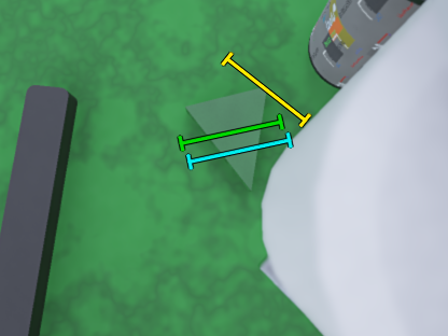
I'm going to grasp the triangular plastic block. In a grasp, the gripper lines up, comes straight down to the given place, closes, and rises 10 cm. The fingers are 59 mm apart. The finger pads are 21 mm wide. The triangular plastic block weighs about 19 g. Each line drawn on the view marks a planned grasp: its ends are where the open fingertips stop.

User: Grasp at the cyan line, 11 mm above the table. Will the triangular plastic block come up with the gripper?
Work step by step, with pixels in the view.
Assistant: Open fingertips: (189, 161) and (289, 140)
Way in: clear.
The fingers overlap it by 4 mm from their tips.
Width at the pads: 28 mm
Once gripped, the pads press on it about 25° from head-on.
Weight: about 19 g
Center of mass: (233, 129), 13 mm horizontally from the middle of where it's gripped
The pads can hold that.
Answer: Yes.
